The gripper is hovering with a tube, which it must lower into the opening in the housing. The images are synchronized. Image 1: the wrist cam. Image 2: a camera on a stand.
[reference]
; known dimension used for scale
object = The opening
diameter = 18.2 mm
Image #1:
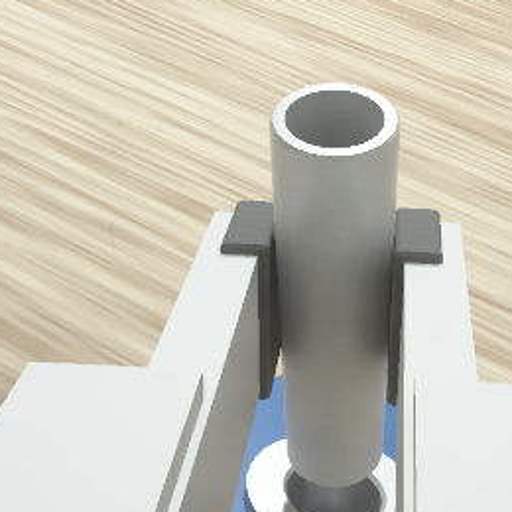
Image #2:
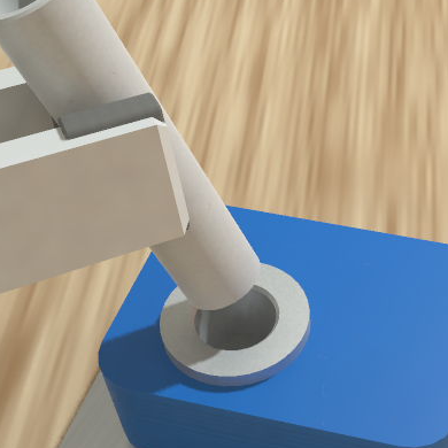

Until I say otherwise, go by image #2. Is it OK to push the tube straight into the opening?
No. Tilt the tube's upper end 18° right and 7° towards the camera, pivoting on its tip. Shift the tube 1 mm right and 2 mm towards the camera. Then slide it straight in.
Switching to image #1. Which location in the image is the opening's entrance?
[335, 490]
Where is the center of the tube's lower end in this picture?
[334, 446]
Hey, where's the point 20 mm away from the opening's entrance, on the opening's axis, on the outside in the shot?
[358, 404]
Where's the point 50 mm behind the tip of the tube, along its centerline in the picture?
[334, 241]
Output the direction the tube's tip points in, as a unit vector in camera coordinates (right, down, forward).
[-0.04, 0.72, 0.69]
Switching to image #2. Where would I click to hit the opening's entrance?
[234, 315]
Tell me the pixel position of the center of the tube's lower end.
[223, 278]
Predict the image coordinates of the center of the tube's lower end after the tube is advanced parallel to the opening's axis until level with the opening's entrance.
[229, 309]
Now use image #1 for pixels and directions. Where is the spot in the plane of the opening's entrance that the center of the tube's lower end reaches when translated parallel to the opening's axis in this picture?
[323, 490]
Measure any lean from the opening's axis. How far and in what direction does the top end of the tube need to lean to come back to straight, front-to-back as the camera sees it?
18° away from the camera
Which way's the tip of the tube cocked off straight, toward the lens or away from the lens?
Away
